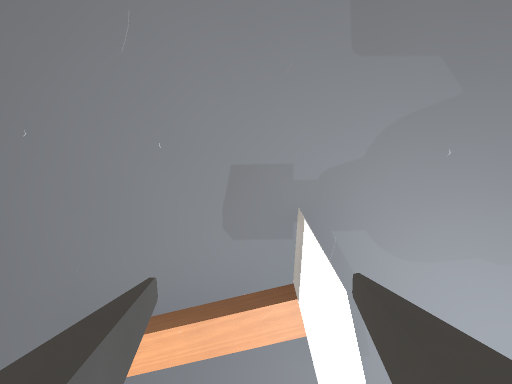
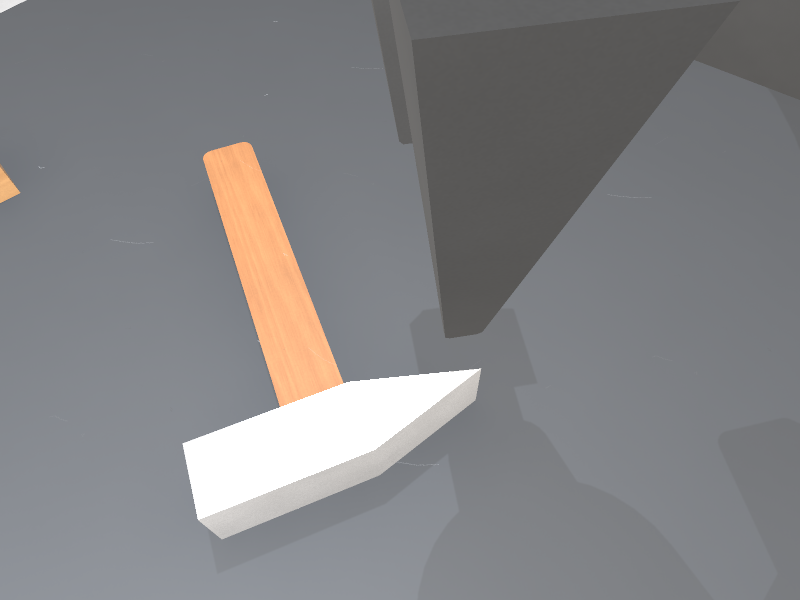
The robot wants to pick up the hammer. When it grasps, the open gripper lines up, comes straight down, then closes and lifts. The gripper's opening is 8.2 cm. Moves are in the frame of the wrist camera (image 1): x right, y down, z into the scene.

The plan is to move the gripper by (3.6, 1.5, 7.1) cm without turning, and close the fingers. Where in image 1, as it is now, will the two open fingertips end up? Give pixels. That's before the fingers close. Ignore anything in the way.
(247, 281) and (381, 278)

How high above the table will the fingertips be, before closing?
1.5 cm

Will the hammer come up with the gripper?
Yes

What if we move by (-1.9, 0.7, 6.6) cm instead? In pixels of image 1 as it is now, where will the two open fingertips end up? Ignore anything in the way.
(155, 270) and (291, 267)

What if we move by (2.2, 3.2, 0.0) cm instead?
(210, 363) and (405, 358)
